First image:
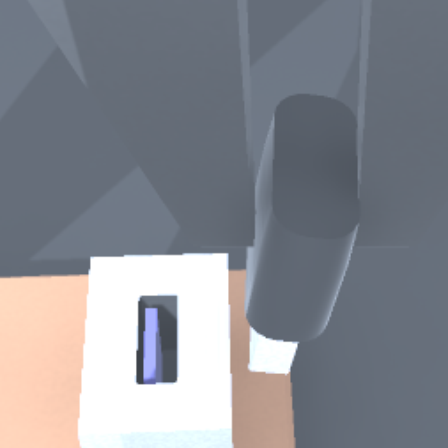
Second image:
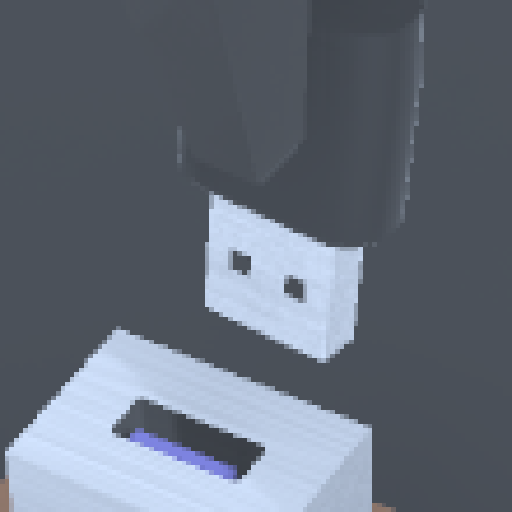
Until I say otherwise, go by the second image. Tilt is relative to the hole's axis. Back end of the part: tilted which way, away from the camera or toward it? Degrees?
Away from the camera, 5°

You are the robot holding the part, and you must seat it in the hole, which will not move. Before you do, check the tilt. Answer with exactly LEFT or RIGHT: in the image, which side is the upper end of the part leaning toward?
RIGHT

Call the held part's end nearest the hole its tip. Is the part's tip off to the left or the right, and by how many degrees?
The left, 6°

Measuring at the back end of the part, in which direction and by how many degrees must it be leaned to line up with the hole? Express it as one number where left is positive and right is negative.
+6°

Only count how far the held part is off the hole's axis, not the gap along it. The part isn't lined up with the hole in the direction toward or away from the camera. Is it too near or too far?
Too far

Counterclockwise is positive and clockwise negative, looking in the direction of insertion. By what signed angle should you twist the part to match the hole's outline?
+4°

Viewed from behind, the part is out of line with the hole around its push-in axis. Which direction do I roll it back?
Counterclockwise

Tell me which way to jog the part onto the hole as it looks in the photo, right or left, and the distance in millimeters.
Left, 7.7 millimeters
